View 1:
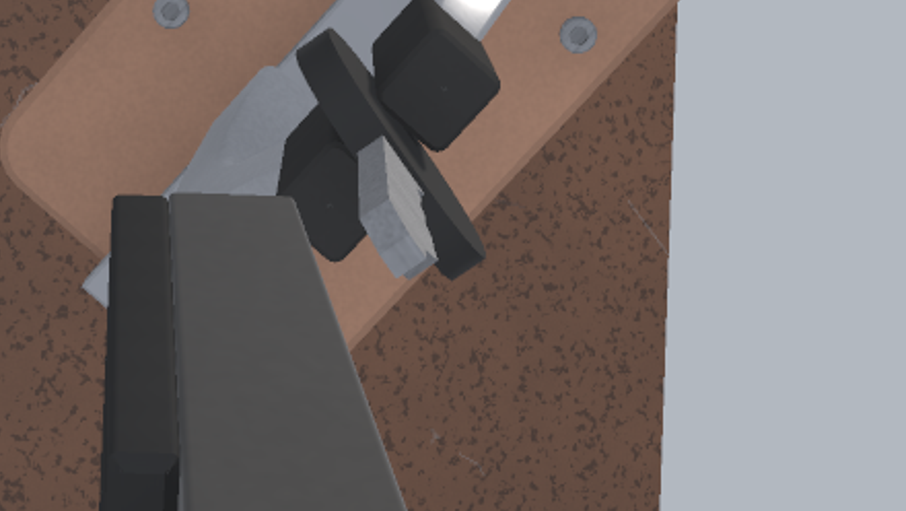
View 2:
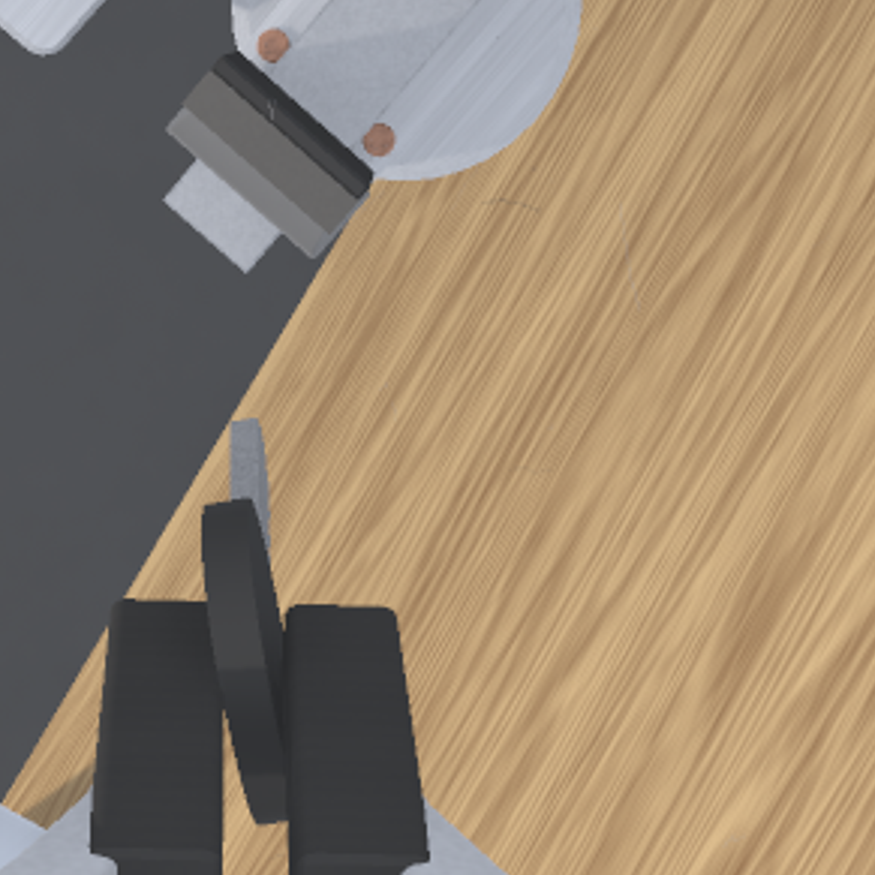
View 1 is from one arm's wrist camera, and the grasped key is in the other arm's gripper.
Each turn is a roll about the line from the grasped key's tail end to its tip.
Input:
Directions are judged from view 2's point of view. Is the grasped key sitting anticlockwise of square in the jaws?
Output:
yes

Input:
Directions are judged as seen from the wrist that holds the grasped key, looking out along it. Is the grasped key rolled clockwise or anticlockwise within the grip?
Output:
anticlockwise

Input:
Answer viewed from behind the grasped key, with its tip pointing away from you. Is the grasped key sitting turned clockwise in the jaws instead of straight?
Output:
no

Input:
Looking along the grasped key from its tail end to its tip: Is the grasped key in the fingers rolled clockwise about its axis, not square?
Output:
no
